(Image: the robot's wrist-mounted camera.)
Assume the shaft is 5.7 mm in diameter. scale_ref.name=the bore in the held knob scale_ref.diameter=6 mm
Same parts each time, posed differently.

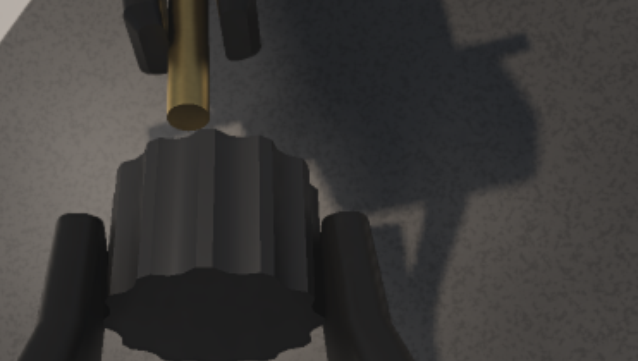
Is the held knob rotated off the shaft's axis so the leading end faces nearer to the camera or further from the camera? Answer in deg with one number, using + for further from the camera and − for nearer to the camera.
3.0
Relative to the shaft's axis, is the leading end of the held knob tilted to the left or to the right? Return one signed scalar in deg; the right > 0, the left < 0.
1.7
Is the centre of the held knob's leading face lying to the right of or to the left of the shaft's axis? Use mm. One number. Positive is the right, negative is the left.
3.5
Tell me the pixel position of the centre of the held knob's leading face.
(215, 195)
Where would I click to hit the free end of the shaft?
(188, 117)
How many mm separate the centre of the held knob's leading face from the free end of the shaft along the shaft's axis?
11.4 mm

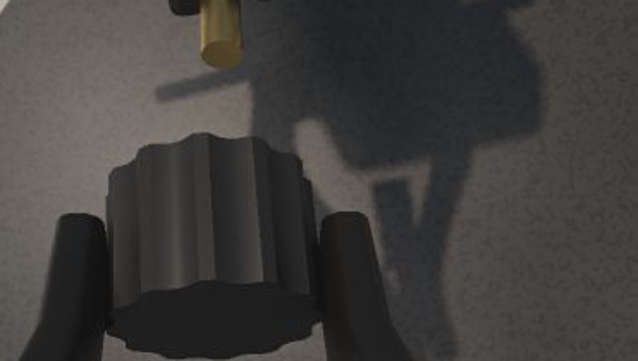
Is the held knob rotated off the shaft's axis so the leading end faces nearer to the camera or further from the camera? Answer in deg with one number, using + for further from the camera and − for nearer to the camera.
0.1
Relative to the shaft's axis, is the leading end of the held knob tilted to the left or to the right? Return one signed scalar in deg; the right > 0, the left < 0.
-1.3
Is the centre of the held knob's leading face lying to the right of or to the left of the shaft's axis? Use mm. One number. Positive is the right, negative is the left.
-2.4
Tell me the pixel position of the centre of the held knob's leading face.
(208, 192)
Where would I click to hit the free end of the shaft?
(222, 54)
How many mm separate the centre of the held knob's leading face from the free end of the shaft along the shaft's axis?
21.6 mm

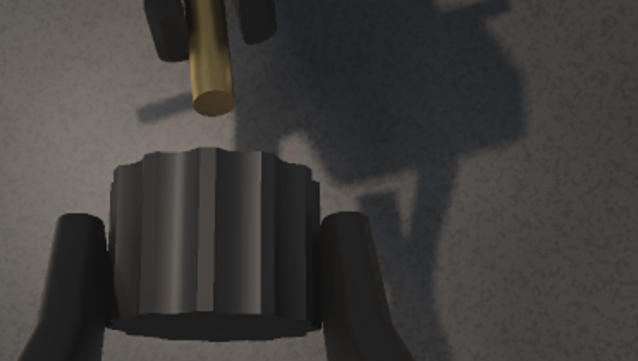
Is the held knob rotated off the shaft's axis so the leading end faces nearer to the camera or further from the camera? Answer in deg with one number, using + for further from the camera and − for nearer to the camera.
-12.4
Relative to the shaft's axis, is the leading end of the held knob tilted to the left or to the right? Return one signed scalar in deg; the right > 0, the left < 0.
6.0
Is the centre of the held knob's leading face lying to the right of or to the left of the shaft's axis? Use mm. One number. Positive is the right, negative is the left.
-0.9
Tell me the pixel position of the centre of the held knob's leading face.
(215, 185)
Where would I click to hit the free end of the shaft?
(214, 103)
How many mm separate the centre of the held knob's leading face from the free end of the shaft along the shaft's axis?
14.3 mm

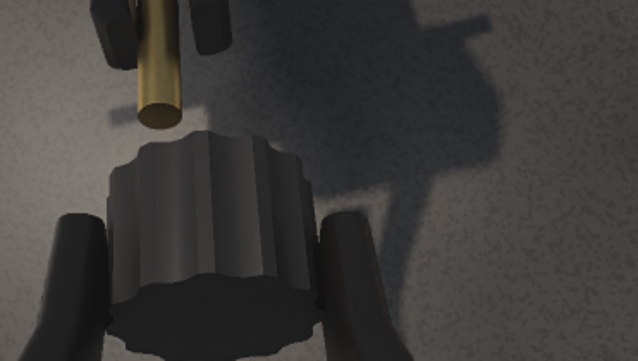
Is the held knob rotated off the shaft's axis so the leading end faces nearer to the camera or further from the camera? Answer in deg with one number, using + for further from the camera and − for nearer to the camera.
3.0
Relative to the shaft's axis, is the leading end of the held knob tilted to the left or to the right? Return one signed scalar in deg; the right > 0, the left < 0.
0.1
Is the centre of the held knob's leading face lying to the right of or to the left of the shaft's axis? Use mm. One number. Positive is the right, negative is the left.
5.8
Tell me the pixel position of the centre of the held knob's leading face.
(209, 194)
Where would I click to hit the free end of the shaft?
(160, 116)
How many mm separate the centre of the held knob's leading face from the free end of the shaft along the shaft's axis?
10.0 mm

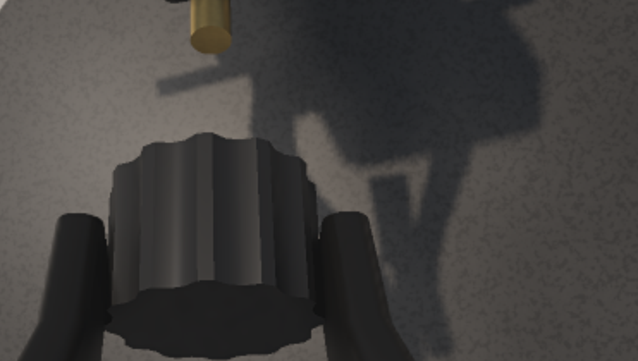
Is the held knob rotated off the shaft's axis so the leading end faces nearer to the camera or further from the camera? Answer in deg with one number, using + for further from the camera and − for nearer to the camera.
0.0
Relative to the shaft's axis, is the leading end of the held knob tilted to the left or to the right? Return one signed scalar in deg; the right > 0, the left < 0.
-0.1
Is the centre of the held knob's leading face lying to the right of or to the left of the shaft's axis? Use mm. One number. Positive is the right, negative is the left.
0.0
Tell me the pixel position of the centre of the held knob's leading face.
(212, 192)
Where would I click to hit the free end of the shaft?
(211, 40)
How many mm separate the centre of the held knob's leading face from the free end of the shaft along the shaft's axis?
24.1 mm

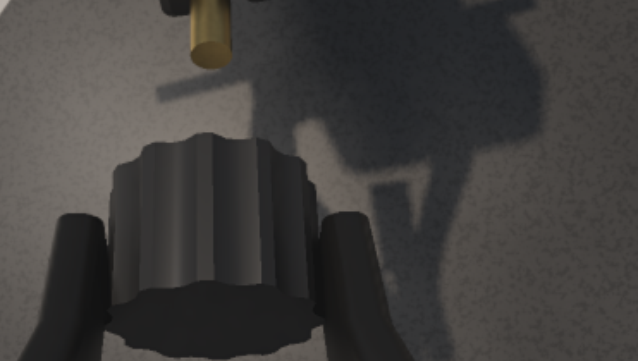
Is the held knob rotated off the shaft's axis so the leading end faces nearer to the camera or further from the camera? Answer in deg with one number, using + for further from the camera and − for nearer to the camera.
0.0
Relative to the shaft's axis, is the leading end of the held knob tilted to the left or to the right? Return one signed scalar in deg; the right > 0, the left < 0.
0.0
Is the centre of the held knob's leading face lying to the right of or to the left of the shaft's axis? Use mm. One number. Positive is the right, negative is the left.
0.0
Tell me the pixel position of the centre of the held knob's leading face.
(212, 192)
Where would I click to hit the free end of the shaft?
(211, 55)
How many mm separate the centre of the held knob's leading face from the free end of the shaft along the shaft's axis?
21.4 mm

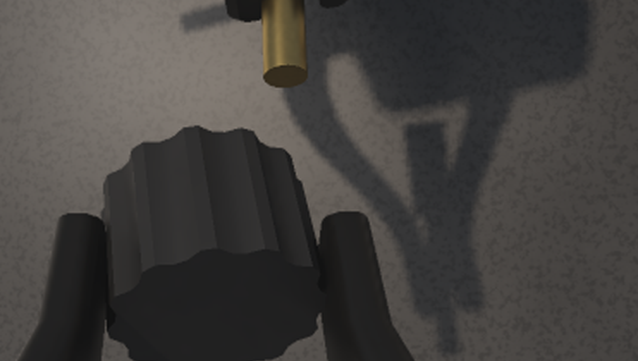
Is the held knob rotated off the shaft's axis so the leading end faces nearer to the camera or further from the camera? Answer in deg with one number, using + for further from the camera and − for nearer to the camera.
20.0
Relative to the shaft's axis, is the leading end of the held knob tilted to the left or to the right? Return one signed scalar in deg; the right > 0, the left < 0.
-7.3
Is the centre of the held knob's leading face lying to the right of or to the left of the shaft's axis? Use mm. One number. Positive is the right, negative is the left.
-11.0
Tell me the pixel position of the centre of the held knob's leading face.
(202, 200)
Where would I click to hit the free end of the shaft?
(285, 76)
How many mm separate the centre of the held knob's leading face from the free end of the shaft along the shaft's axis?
15.5 mm

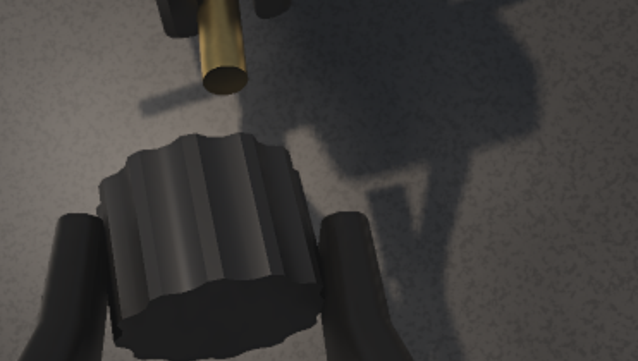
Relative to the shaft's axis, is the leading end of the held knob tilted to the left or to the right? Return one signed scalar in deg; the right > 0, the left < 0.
-5.4
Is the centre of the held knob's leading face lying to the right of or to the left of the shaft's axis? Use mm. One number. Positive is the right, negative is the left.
-4.6
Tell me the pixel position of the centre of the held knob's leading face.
(198, 192)
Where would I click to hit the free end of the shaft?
(225, 81)
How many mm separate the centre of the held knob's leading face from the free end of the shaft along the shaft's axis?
12.1 mm
